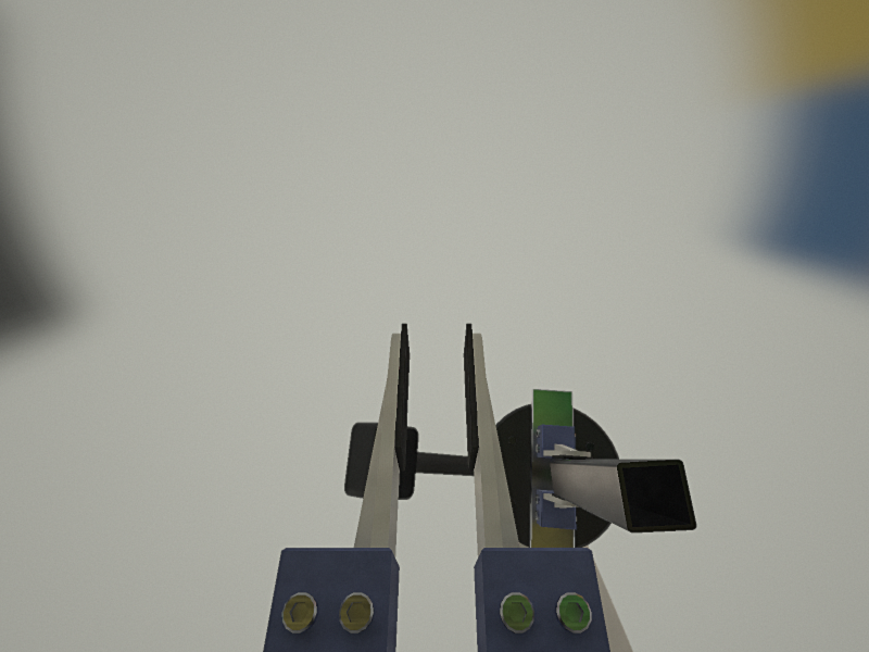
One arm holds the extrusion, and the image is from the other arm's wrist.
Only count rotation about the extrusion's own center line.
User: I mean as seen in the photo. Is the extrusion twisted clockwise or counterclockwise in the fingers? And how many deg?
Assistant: Counterclockwise, 7.8°

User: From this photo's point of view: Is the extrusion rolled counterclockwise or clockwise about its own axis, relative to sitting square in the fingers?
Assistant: Counterclockwise

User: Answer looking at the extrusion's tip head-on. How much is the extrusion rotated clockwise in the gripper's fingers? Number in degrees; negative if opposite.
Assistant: -7.8
